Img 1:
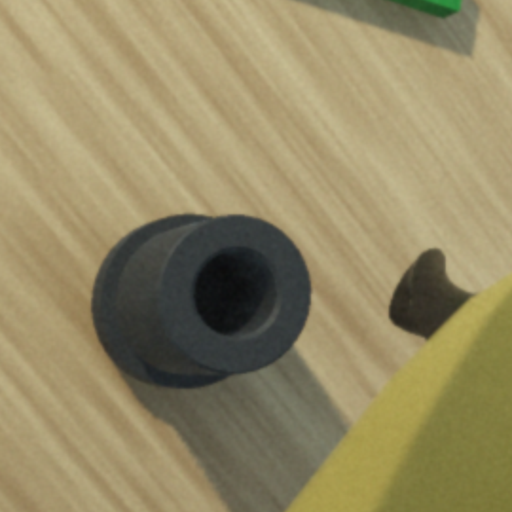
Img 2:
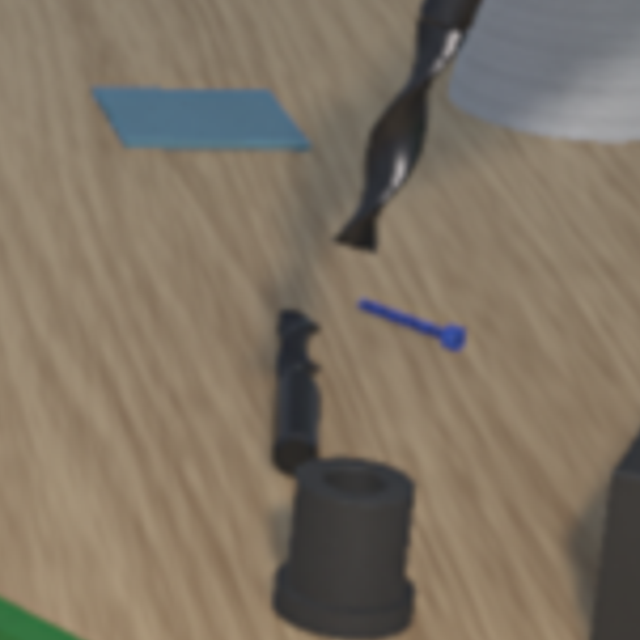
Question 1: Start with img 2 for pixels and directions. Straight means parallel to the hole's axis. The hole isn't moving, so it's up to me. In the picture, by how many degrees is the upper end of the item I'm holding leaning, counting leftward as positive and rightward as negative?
-15°
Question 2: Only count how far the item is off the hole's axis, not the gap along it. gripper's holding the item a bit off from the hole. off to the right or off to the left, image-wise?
to the left
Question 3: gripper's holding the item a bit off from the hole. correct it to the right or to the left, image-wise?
to the right
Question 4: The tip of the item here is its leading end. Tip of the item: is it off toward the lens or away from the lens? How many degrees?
Toward the lens, 6°
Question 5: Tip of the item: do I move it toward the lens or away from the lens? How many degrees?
Away from the lens, 6°
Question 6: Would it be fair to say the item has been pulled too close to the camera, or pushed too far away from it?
pushed
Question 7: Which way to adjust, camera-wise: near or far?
Near.
